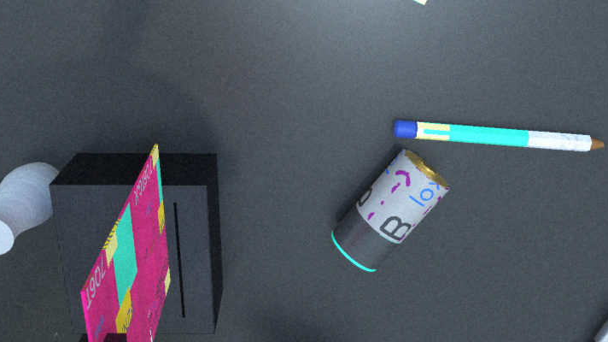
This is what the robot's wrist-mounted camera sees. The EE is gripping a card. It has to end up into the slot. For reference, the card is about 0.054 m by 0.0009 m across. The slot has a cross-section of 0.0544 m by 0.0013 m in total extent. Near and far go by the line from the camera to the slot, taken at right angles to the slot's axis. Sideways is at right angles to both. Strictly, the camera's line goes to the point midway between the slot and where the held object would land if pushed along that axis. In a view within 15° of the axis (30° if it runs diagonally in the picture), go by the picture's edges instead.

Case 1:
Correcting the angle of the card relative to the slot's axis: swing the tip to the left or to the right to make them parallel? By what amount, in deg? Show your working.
Tip at (163, 215)
50 mm back along its center line: (132, 299)
If it were straight, that would be at (128, 295)
The difference has a component of 4.5 px to the right
At about 3.64 px/mm, that's 4.5 / 3.64 = 1.2 mm
Its tail end leans asin(1.2 / 50) = 1° that way, so its tip points to the left
So: 1 degree right
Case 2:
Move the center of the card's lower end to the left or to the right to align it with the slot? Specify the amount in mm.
11.8 mm right
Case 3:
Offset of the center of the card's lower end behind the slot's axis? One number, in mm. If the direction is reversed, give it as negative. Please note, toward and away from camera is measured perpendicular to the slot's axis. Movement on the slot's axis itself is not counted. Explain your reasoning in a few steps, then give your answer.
Tip at (163, 215), slot at (179, 262)
Gap along the axis ≈ 26.8 mm
Pushed straight in, it lands at (176, 184)
Its miss has a component of 72.2 px toward the viewer
Scale that way ≈ 2.2 px/mm
Offset = 72.2 / 2.2 = 32.8 mm
So: -32.8
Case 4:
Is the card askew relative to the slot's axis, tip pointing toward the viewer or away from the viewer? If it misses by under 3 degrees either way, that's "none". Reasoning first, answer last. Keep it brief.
Tip at (163, 215)
50 mm back along its center line: (132, 299)
If it were straight, that would be at (128, 295)
The difference has a component of 2.5 px away from the viewer
At about 2.99 px/mm, that's 2.5 / 2.99 = 0.8 mm
Its tail end leans asin(0.8 / 50) = 1° that way, so its tip points toward the viewer
So: none
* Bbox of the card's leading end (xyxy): [155, 147, 170, 277]
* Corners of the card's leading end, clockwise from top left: (155, 147), (158, 147), (170, 277), (167, 277)
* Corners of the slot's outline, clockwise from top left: (173, 205), (176, 205), (185, 315), (182, 315)
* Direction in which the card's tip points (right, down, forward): [-0.03, -0.41, 0.91]
